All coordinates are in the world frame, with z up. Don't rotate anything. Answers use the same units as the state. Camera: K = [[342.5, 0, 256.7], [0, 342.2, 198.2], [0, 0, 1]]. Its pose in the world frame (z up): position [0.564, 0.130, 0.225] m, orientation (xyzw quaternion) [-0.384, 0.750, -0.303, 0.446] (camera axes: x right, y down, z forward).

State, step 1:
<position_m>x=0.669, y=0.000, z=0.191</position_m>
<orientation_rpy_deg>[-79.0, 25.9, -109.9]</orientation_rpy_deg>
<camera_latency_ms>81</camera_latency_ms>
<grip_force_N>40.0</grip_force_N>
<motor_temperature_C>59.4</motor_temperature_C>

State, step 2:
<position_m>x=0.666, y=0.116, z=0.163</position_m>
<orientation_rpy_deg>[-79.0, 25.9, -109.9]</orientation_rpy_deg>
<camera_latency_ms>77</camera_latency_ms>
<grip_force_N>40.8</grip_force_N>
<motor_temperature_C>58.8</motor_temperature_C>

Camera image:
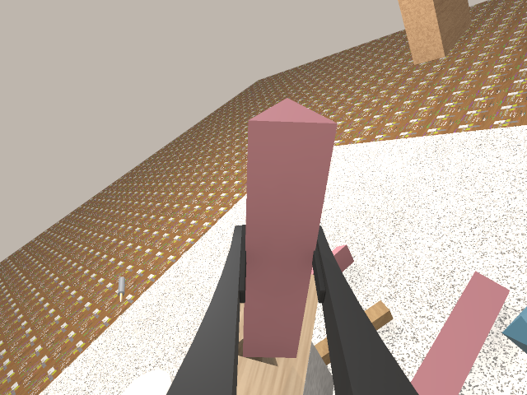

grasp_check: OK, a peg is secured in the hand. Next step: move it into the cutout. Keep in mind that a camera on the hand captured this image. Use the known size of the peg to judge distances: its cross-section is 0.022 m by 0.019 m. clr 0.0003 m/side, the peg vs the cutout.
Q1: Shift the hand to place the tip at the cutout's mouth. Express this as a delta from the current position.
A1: x=0.006, y=0.006, z=-0.003
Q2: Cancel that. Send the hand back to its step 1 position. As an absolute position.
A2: x=0.669, y=0.000, z=0.191
